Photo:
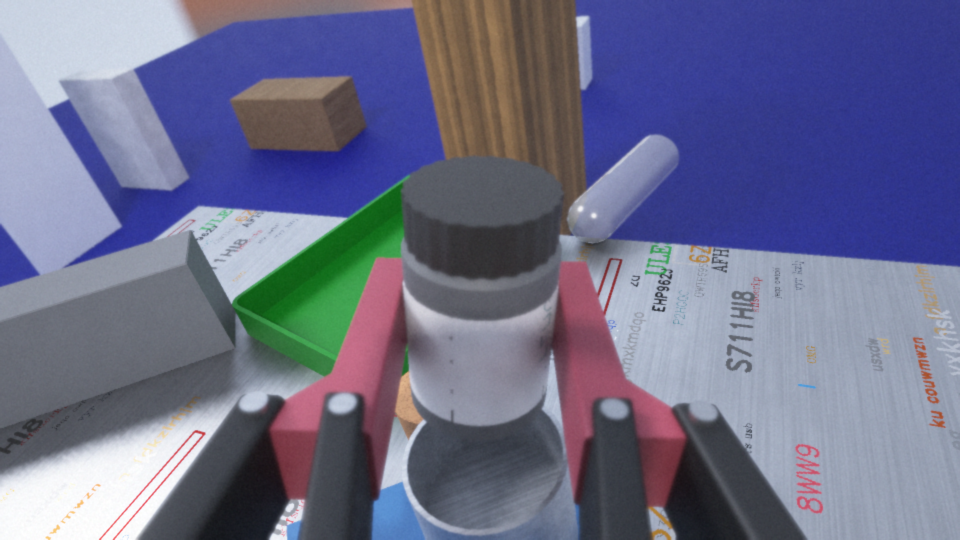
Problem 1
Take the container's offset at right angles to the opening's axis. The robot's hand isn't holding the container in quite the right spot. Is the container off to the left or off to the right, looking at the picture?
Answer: It's off to the right.
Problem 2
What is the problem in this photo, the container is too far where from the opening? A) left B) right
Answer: B
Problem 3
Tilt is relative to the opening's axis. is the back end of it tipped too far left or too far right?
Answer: right
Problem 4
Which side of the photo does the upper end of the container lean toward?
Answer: The right.
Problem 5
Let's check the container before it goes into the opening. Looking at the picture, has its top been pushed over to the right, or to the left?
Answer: Right
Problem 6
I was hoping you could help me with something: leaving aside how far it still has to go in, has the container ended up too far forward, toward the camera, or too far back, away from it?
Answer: back
